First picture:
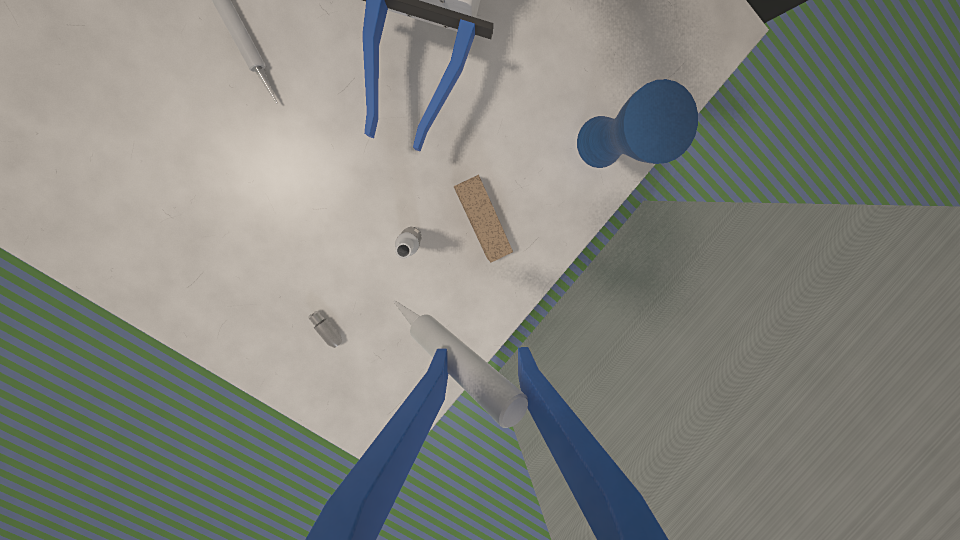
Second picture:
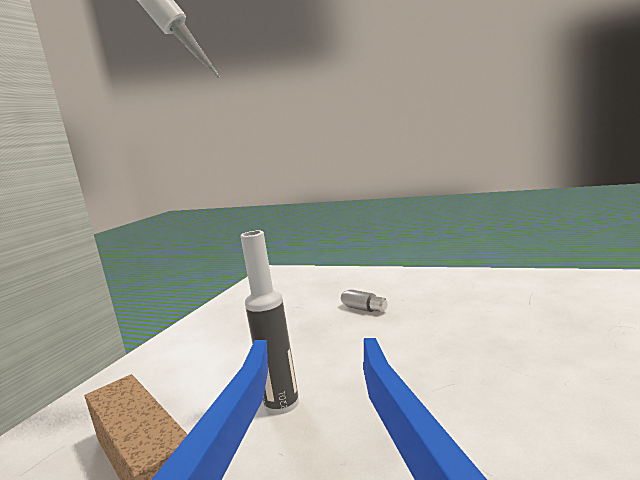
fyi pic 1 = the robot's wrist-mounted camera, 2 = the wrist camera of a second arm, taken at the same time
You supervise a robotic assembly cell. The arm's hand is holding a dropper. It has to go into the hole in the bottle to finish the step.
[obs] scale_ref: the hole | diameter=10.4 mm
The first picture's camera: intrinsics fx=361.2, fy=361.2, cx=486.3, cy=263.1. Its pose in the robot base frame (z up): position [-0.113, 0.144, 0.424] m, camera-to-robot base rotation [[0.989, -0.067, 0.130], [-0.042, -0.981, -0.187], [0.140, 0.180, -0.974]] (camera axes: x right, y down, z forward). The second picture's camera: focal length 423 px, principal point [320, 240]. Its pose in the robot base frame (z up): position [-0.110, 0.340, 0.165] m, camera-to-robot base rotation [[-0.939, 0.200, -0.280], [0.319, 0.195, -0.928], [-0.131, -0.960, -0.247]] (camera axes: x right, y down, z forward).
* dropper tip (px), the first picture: [394, 301]
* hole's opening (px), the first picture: [403, 250]
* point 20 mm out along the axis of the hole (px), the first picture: [401, 254]
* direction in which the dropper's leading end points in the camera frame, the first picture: [-0.61, -0.31, 0.73]
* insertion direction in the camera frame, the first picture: [-0.14, -0.18, 0.97]
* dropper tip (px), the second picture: [218, 77]
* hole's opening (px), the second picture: [251, 233]
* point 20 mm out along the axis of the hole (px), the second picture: [245, 199]
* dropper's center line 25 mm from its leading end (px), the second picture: [188, 40]
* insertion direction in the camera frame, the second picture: [0.13, 0.96, 0.25]
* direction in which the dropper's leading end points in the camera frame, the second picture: [0.63, 0.76, 0.16]
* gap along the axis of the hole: 89 mm
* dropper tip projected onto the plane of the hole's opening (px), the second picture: [245, 228]
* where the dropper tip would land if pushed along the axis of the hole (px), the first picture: [405, 272]
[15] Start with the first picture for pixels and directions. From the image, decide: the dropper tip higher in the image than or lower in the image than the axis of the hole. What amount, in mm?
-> 19 mm lower
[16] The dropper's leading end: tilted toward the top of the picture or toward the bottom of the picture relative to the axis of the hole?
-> up
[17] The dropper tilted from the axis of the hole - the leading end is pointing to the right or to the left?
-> left
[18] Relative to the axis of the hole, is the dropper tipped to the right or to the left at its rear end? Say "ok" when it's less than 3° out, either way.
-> right
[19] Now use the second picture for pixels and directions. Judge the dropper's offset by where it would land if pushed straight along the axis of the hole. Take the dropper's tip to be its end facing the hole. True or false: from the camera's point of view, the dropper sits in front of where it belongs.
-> False
